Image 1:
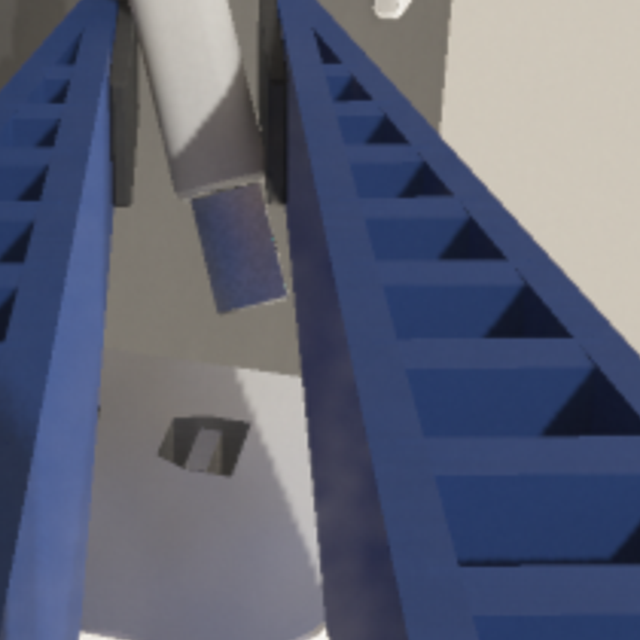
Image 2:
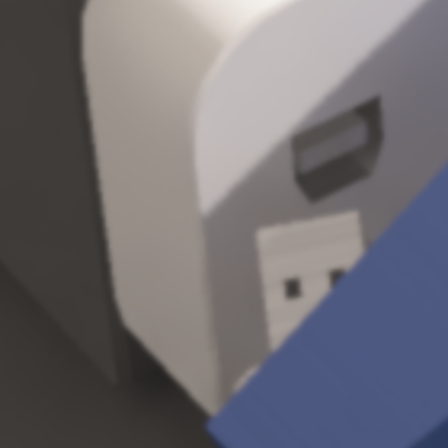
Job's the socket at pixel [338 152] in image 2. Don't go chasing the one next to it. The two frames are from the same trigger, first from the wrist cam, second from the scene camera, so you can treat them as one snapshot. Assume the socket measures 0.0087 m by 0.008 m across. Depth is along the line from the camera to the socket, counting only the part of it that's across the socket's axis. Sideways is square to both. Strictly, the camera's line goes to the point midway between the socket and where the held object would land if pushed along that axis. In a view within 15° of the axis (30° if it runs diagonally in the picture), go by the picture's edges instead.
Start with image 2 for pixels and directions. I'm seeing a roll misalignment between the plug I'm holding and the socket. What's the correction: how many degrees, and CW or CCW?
15° CW

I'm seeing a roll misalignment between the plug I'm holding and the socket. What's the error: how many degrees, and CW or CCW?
15° CCW

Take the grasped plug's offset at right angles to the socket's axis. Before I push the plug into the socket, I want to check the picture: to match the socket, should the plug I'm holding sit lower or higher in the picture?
higher

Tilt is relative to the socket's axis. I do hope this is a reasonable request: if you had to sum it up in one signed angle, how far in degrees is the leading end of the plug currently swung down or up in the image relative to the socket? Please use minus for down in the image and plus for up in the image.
+33°

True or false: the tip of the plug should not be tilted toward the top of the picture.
True

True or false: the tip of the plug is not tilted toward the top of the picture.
False

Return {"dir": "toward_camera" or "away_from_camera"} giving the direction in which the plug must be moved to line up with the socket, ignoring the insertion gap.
{"dir": "away_from_camera"}

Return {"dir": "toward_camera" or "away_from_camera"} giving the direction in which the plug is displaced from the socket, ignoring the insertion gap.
{"dir": "toward_camera"}

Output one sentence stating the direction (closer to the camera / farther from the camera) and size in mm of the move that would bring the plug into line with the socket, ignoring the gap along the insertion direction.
Move it 7.1 mm farther from the camera.
